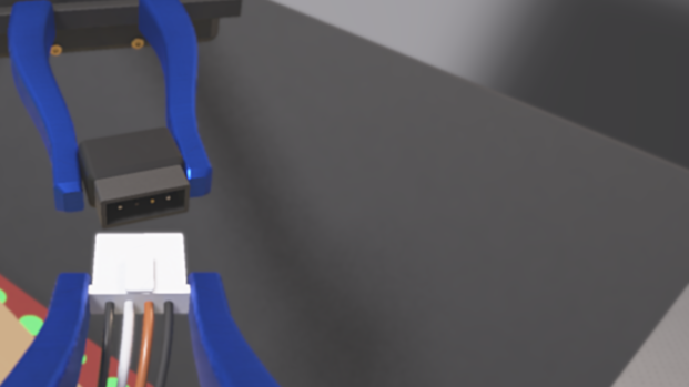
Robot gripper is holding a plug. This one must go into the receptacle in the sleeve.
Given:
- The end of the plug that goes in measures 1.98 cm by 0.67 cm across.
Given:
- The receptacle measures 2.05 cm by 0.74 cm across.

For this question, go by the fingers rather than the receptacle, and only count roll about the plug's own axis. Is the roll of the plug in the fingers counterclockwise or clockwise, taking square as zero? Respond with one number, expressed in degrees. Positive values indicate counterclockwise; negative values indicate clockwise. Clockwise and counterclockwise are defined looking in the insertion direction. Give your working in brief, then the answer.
Across its leading end, its midline runs from [97, 243] to [181, 242]
Square in the fingers, that would run from [97, 243] to [181, 242]
So it's rolled about 0°
=> 0
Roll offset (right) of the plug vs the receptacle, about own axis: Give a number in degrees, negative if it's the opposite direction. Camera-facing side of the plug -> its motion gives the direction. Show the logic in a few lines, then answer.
Across its leading end, its midline runs from [97, 243] to [181, 242]
Matched to the receptacle, that would run from [97, 243] to [181, 242]
So it's rolled about 0°
=> 0
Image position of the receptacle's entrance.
[146, 206]
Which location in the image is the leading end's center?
[139, 242]
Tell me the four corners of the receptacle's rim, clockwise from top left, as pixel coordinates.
[105, 204], [185, 188], [184, 209], [106, 225]
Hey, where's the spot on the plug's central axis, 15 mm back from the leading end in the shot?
[139, 297]
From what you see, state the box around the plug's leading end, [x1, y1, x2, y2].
[97, 233, 181, 252]
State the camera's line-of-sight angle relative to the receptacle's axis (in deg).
47°
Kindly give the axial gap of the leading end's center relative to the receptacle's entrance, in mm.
10.4 mm
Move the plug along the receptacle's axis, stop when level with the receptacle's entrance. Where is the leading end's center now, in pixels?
[128, 212]
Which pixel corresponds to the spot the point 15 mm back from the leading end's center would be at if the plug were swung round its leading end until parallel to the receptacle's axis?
[157, 294]
